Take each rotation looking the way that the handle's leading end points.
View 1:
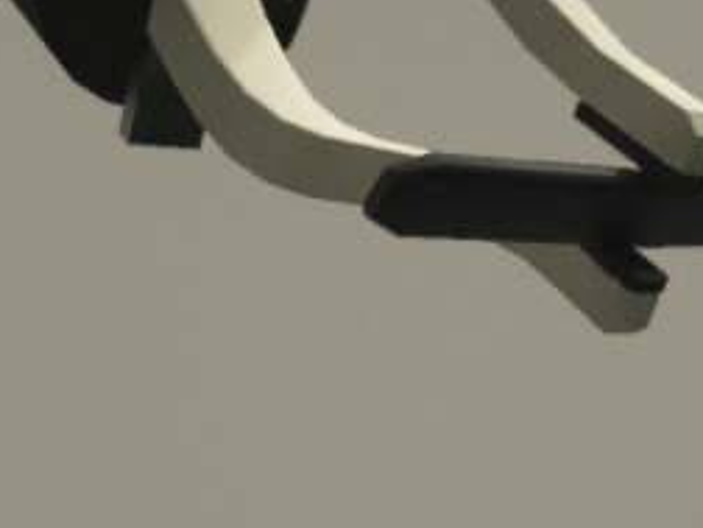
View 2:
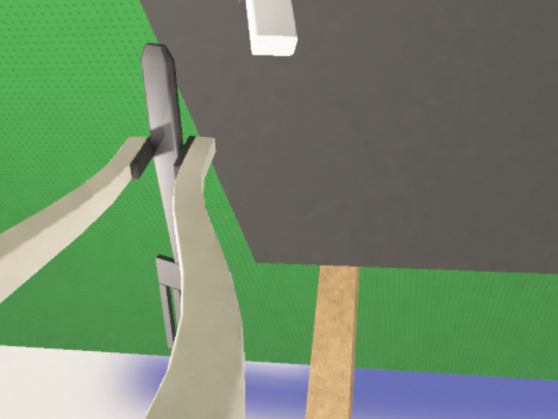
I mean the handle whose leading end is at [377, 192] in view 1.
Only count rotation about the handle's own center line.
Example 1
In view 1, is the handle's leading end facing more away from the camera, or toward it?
toward
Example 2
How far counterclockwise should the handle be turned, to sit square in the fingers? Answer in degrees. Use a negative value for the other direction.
-22
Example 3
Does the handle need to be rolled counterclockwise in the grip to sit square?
no
